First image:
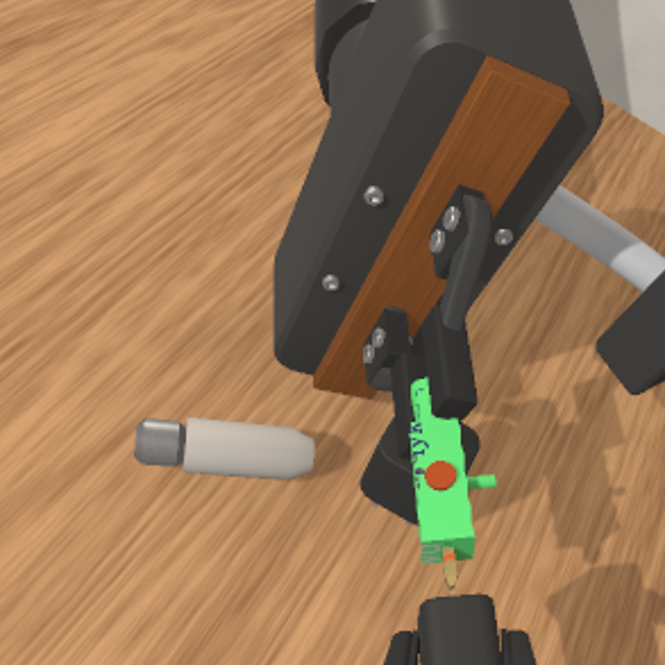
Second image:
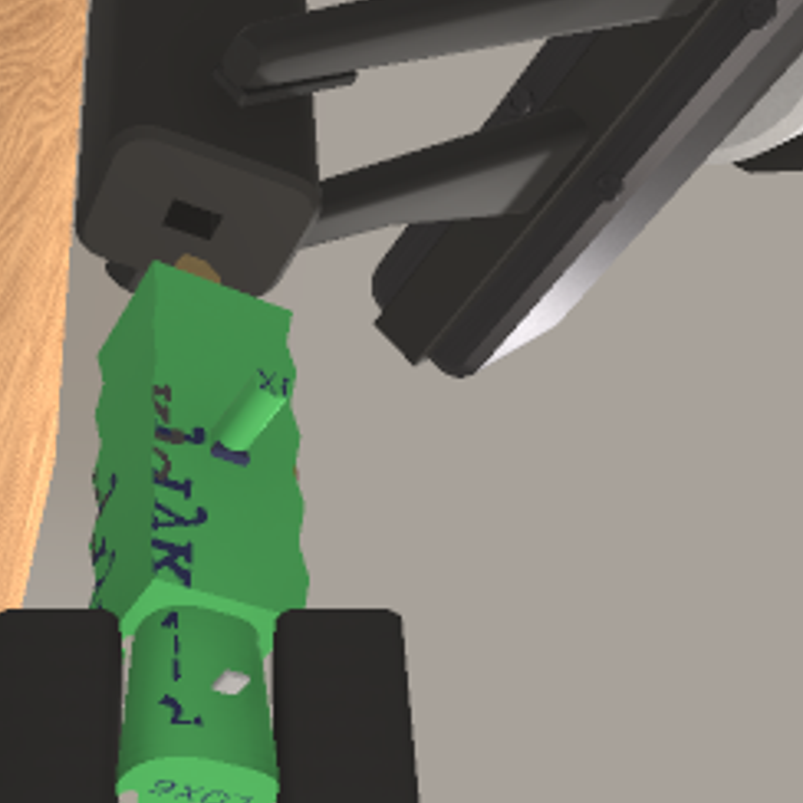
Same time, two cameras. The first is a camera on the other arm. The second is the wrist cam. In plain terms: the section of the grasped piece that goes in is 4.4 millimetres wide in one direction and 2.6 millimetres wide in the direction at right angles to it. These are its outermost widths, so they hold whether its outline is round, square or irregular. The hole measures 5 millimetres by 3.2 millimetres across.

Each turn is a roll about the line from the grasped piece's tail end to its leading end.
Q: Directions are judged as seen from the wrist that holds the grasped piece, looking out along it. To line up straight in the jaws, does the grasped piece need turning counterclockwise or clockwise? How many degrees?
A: counterclockwise, 26°

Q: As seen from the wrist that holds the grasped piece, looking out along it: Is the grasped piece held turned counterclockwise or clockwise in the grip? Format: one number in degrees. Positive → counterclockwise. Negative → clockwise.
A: -26

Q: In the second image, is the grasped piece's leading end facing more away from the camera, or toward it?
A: away

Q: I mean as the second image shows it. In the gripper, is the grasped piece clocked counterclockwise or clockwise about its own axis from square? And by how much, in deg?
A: clockwise, 26°
